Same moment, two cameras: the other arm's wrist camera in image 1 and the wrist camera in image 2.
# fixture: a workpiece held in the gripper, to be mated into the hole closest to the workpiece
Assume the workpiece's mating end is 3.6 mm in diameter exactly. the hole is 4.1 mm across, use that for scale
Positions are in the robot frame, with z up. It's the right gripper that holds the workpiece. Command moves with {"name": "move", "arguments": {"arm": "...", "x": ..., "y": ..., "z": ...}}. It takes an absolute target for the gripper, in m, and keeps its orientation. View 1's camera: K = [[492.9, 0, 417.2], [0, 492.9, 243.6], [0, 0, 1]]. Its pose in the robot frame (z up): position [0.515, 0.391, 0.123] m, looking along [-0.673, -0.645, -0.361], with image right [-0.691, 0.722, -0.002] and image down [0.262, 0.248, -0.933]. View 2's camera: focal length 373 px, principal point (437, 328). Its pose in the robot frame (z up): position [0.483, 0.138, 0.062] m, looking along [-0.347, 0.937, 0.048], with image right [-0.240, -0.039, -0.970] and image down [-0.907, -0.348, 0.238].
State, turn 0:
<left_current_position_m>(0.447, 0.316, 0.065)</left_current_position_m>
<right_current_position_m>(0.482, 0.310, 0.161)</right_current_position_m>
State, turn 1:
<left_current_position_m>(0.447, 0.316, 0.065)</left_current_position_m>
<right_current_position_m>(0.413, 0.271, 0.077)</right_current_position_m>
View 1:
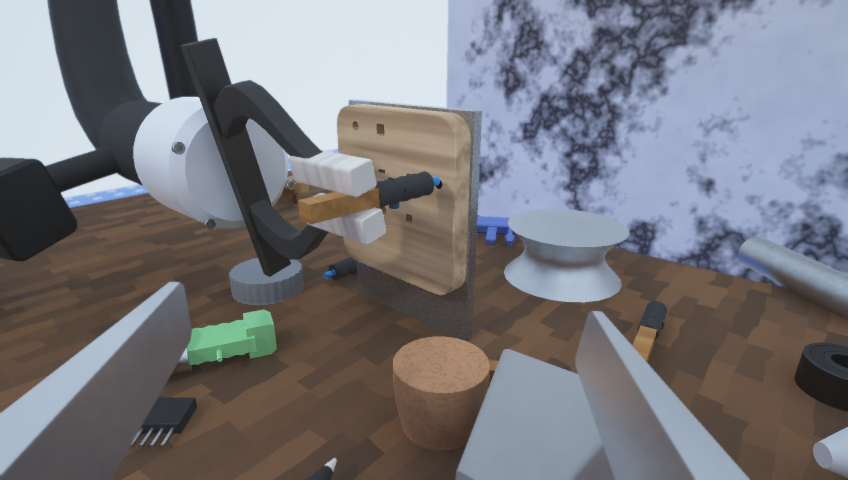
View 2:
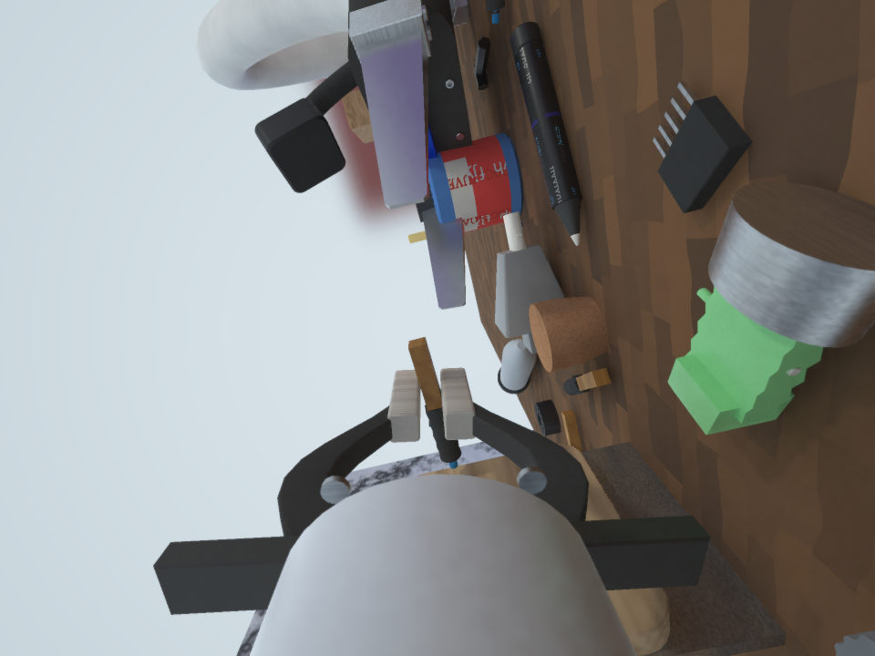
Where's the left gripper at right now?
(0.447, 0.316, 0.065)
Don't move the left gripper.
{"name": "move", "arguments": {"arm": "left", "x": 0.447, "y": 0.316, "z": 0.065}}
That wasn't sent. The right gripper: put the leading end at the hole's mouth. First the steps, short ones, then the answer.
Now at (0.413, 0.271, 0.077)
Move by (-0.005, -0.003, -0.003)
x: 0.413 - 0.005 = 0.408
y: 0.271 - 0.003 = 0.268
z: 0.077 - 0.003 = 0.074
So: {"name": "move", "arguments": {"arm": "right", "x": 0.408, "y": 0.268, "z": 0.074}}
